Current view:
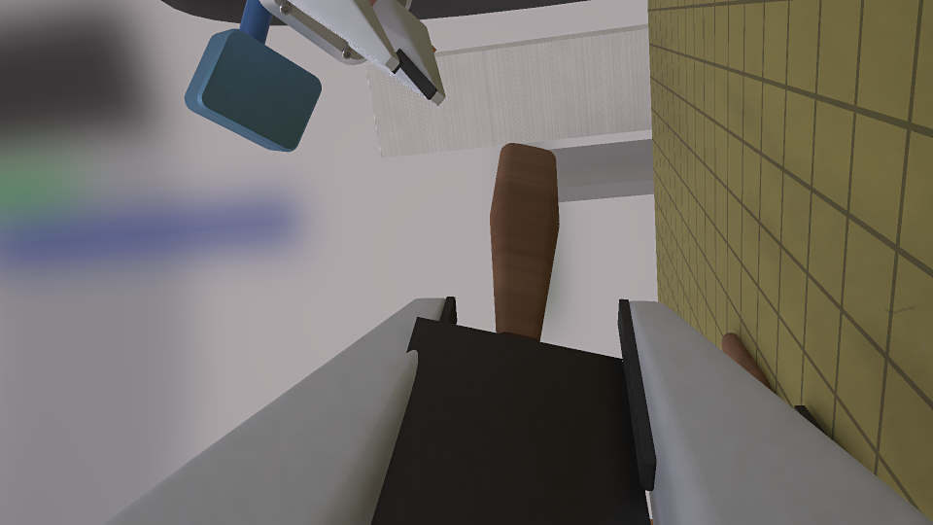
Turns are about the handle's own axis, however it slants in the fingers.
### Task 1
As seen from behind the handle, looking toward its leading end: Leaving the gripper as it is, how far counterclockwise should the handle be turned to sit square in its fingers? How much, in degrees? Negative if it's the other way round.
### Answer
14

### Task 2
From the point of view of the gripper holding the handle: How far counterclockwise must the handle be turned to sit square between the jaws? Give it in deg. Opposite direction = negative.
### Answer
14

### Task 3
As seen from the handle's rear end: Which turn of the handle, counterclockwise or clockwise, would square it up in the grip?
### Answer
Counterclockwise

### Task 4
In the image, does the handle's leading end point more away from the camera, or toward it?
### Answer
Away
